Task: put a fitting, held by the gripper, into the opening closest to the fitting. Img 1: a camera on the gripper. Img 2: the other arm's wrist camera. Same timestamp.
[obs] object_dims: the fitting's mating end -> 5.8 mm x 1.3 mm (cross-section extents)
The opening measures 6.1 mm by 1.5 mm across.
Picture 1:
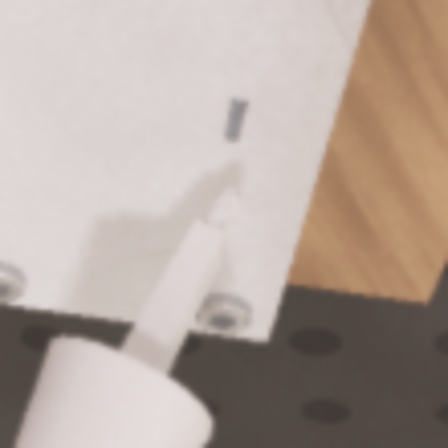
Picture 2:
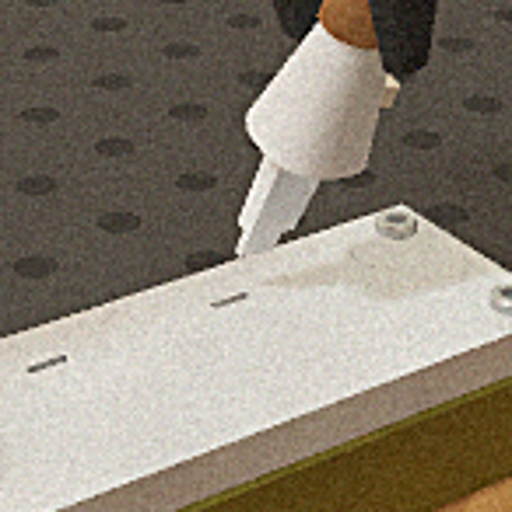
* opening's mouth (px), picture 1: (235, 121)
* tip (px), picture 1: (230, 201)
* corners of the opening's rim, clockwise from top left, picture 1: (231, 98), (248, 100), (238, 143), (222, 140)
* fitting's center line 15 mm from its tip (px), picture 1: (157, 339)
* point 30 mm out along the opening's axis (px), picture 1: (206, 411)
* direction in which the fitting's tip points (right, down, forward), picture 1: [0.48, -0.81, 0.35]
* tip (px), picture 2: (253, 251)
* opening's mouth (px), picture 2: (231, 300)
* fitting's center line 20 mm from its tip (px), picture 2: (305, 141)
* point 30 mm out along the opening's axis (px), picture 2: (232, 101)
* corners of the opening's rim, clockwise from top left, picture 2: (209, 304), (246, 291), (252, 296), (215, 309)
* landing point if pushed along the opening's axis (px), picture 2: (253, 290)
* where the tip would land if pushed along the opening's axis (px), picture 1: (235, 149)
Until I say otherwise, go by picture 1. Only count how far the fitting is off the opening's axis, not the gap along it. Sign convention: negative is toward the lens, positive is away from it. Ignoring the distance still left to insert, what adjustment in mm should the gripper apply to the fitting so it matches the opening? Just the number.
-4
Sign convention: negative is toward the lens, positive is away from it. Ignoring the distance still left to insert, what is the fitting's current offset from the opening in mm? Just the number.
4
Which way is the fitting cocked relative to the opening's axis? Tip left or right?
right
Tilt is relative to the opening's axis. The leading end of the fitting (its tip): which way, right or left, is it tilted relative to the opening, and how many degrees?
Right, 20°
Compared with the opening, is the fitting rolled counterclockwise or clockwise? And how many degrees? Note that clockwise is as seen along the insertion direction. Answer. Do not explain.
0 degrees
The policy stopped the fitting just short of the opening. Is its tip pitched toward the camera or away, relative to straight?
Its tip is pitched toward the camera.
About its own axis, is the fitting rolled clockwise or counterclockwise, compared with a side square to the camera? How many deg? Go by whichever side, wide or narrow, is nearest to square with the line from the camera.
8 degrees counterclockwise
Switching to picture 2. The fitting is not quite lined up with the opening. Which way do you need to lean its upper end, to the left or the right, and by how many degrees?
To the left, 19°
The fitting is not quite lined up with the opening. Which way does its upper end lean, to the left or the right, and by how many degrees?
To the right, 19°
